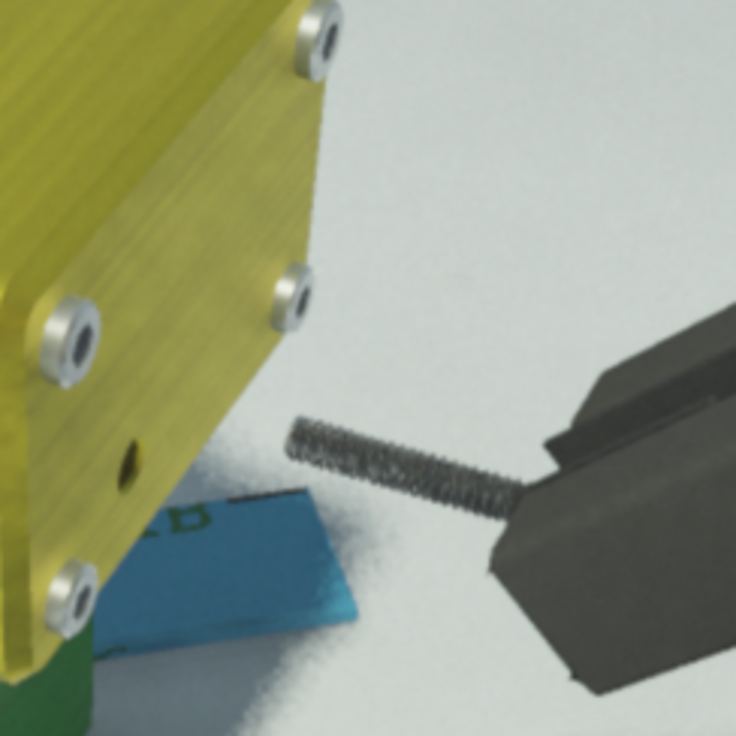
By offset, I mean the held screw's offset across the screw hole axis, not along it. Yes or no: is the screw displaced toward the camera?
Yes

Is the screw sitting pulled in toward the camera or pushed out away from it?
Pulled in toward the camera, 1.5 mm.

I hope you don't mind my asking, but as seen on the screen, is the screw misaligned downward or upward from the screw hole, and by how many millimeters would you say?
Upward, 4.9 mm

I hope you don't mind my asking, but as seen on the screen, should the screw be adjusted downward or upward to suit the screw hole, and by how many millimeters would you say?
Downward, 4.9 mm

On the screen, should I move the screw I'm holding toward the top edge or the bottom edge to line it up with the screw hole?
bottom
